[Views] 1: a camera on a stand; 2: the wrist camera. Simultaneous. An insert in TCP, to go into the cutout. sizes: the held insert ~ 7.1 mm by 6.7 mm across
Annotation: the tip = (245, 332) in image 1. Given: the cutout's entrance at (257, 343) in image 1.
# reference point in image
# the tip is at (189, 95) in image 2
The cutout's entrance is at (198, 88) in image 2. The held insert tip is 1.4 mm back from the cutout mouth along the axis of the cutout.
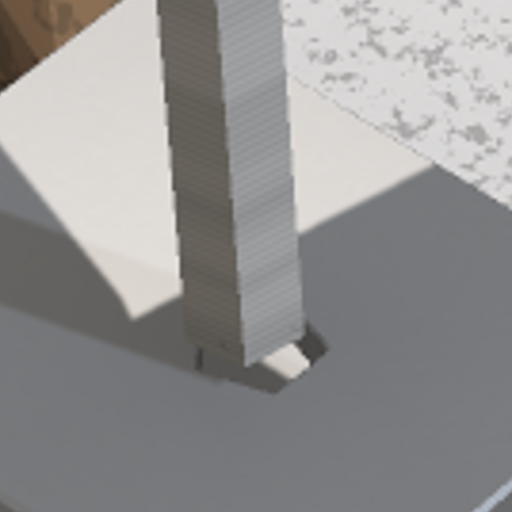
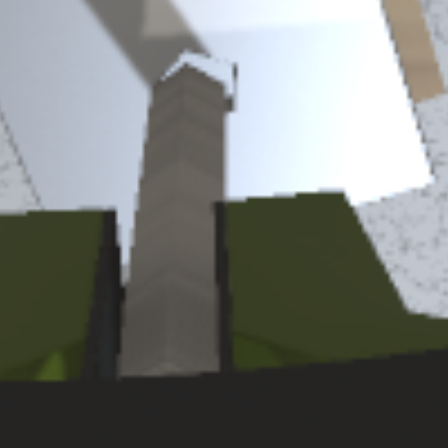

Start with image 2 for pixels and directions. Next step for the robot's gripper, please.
Tilt the insert's tail end 4.9° to the far side, pivoting on its tip. Twist it 12.8° counterclockwise, as seen from its tail end. Shift the insert 0.9 mm right. Then guide it straight in.

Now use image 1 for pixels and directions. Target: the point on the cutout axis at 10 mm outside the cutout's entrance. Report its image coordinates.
(259, 223)

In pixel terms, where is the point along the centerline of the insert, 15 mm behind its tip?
(230, 140)

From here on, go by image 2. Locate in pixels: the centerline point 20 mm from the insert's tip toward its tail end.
(183, 193)

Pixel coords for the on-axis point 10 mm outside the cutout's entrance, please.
(199, 140)

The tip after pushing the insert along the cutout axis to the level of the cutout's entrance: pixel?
(189, 88)

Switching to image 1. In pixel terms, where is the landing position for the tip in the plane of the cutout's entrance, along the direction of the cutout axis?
(245, 348)

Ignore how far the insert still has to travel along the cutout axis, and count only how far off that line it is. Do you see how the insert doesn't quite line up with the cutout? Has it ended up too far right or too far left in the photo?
It's ended up too far left.

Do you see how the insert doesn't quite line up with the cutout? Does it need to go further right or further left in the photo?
It needs to go further right.
